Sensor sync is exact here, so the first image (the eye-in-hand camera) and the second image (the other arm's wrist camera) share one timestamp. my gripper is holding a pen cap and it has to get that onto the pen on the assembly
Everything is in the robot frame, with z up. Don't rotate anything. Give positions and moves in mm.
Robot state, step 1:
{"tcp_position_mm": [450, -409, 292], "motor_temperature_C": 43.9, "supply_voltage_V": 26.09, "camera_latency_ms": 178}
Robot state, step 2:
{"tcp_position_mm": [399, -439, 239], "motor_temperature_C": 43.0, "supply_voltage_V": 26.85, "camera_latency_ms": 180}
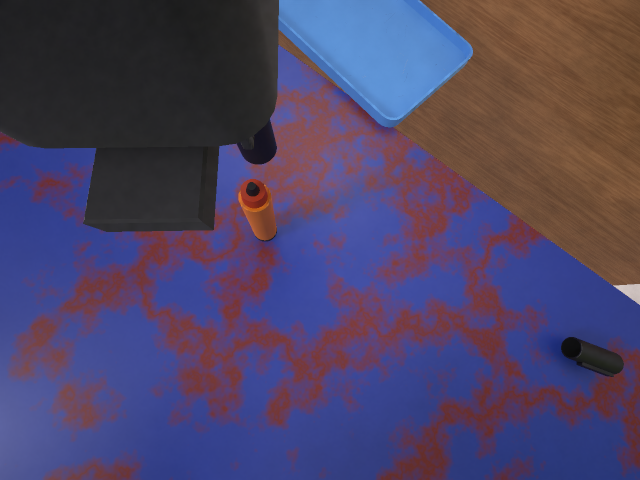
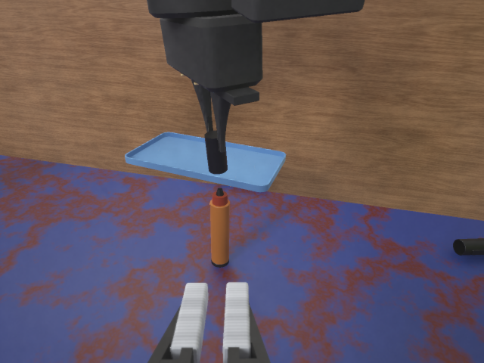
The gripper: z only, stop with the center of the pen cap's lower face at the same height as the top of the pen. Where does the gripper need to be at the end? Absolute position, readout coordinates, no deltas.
[399, -439, 227]
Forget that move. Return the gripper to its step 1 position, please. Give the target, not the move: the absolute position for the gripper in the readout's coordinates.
[450, -409, 292]
